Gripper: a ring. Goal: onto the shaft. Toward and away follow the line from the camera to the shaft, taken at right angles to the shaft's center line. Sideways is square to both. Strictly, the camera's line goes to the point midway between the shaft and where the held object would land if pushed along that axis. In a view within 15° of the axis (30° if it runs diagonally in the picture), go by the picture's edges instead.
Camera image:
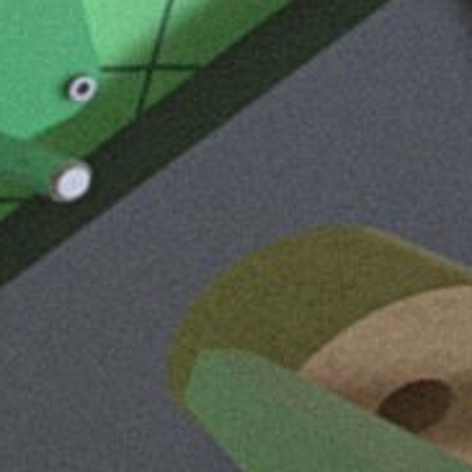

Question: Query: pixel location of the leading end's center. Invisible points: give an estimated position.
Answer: [291, 334]
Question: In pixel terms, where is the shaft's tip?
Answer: [73, 182]
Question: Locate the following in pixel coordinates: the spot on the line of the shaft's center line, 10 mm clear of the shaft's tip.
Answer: [121, 202]
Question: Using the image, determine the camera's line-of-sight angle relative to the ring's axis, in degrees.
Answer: 47.8
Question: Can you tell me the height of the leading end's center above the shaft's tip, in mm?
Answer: 39.5
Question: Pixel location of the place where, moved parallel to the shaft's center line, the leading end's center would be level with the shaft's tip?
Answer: [61, 225]
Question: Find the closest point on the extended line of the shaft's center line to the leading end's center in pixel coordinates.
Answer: [313, 280]
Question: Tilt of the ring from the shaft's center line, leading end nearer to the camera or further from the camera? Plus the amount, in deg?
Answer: 2.2° further
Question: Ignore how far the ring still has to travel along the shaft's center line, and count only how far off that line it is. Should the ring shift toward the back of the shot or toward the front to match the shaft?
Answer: Toward the front
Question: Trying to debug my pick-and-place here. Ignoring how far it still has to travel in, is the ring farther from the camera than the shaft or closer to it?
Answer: Farther
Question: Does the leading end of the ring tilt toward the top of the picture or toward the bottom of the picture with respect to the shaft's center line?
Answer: Up
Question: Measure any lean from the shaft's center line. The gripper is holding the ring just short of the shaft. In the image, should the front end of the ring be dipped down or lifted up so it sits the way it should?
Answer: down
